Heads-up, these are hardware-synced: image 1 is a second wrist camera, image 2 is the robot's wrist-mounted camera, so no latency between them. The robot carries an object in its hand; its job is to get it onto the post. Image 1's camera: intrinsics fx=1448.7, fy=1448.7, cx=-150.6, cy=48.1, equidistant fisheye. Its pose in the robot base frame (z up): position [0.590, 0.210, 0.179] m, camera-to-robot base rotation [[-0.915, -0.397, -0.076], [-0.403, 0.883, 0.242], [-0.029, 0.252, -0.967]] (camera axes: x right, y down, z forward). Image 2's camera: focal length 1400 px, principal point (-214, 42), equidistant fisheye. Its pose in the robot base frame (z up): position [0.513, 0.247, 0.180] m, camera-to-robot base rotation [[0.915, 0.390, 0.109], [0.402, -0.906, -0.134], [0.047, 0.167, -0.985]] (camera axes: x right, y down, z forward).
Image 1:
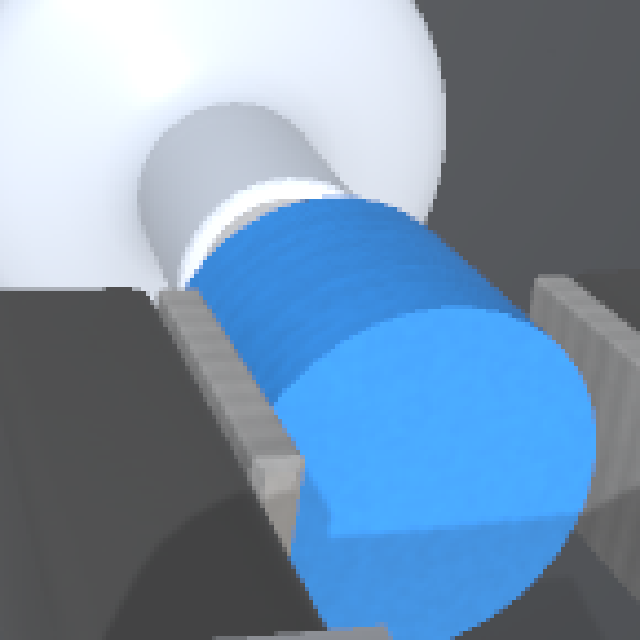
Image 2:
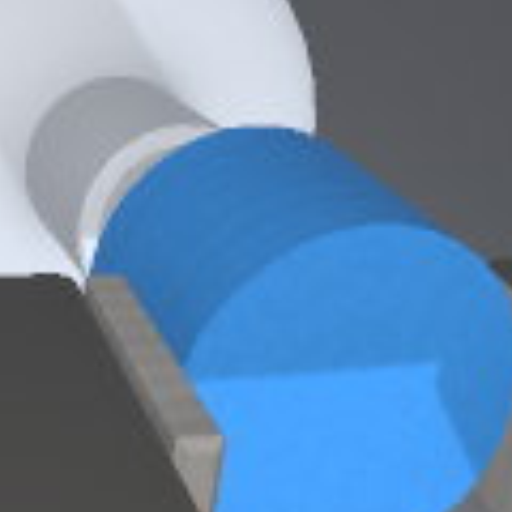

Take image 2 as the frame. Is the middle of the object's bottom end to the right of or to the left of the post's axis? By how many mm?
0.5 mm right

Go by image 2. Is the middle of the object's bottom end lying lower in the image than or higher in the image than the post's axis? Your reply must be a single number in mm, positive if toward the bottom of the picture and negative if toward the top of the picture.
0.0

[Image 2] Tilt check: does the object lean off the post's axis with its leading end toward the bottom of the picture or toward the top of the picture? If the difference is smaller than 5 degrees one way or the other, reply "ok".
ok

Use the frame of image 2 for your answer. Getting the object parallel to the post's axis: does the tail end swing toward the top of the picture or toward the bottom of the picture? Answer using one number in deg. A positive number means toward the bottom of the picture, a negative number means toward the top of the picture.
-2.9
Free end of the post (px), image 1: (283, 281)
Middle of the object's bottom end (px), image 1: (318, 350)
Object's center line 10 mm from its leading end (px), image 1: (372, 424)
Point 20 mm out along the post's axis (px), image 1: (373, 430)
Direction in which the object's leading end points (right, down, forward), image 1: [0.01, -0.20, 0.98]
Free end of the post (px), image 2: (181, 229)
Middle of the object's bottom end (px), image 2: (241, 278)
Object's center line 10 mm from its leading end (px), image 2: (299, 346)
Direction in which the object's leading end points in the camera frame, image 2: [-0.02, -0.22, 0.98]
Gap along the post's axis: 10.2 mm
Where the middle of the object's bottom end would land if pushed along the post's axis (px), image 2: (187, 228)
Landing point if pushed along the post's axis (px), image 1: (277, 281)
